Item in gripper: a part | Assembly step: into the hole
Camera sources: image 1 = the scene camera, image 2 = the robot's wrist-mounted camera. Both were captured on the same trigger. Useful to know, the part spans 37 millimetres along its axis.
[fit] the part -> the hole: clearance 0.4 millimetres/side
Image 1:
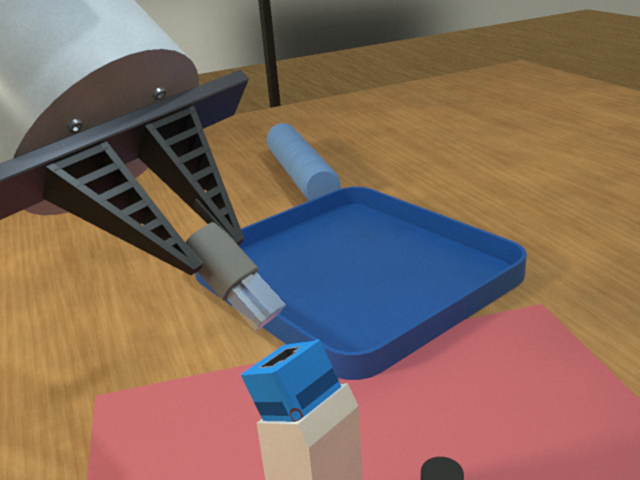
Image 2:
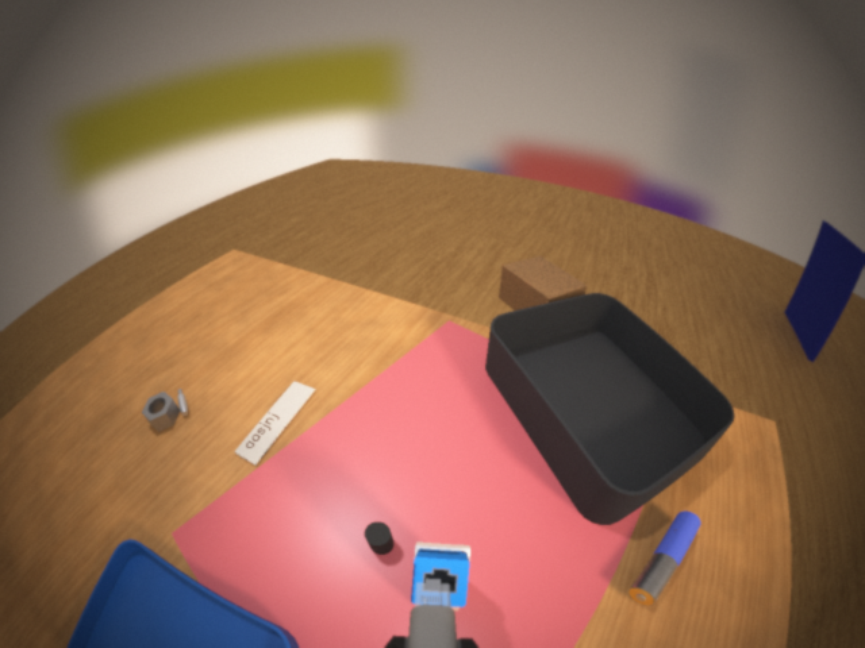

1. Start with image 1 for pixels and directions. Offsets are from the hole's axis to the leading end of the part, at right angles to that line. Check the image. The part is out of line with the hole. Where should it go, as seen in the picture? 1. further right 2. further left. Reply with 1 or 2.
2
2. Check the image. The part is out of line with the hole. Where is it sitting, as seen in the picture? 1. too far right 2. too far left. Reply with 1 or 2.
1
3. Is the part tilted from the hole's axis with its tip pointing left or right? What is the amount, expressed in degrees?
16° right
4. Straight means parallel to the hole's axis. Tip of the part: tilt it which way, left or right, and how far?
16° to the left
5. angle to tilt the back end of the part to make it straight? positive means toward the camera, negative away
+18°
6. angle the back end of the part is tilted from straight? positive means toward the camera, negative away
-18°
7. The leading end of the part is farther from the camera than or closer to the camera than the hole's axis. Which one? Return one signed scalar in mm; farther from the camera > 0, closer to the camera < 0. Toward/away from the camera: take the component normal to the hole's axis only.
0.2
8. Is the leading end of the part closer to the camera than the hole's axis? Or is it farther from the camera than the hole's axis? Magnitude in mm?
0.2 mm farther
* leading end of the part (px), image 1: (271, 318)
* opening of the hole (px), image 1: (279, 357)
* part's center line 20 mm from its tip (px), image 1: (231, 274)
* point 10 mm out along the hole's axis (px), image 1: (266, 330)
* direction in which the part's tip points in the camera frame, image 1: [0.67, 0.72, -0.17]
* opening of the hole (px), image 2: (440, 582)
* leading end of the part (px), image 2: (432, 589)
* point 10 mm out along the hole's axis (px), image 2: (439, 590)
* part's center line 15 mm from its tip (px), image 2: (432, 617)
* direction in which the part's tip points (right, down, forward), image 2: [0.00, 0.00, 1.00]
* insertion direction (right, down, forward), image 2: [0.04, 0.41, 0.91]
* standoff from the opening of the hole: 13.1 mm
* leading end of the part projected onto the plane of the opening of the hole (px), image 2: (433, 579)
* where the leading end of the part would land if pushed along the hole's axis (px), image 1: (287, 353)
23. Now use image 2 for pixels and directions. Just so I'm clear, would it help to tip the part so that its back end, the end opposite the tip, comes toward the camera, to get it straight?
Yes
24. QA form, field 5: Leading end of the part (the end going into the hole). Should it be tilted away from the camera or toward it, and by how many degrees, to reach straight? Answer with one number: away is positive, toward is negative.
24°
